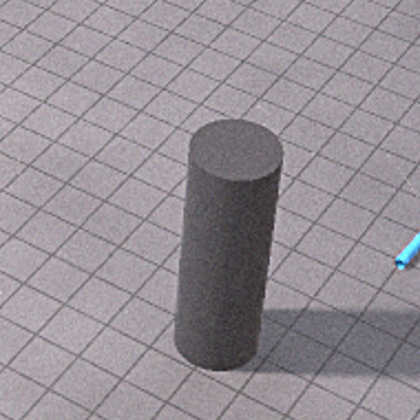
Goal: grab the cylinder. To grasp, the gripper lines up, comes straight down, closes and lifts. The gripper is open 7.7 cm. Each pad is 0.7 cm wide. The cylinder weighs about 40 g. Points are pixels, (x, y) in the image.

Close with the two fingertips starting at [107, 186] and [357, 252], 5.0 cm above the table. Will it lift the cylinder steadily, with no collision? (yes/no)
yes
